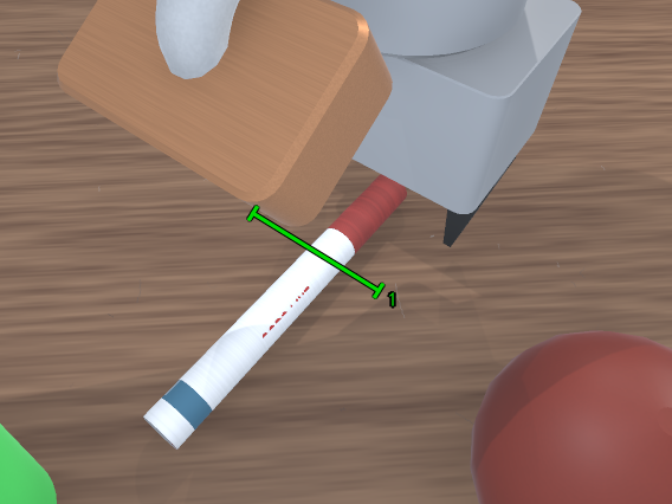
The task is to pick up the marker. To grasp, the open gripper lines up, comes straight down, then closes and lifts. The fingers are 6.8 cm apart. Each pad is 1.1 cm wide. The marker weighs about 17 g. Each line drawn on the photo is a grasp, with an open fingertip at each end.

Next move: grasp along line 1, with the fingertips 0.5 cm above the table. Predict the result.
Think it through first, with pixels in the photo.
Open fingertips: [253, 213] and [378, 290]
Way in: clear.
The fingers overlap it by 1.1 cm from their tips.
Width at the pads: 1.6 cm
Once gripped, the pads press on it head-on.
Weight: about 17 g
Center of mass: [294, 290], 2.2 cm horizontally from the middle of where it's gripped
The pads can hold that.
Answer: It's held firmly, and lifts cleanly.
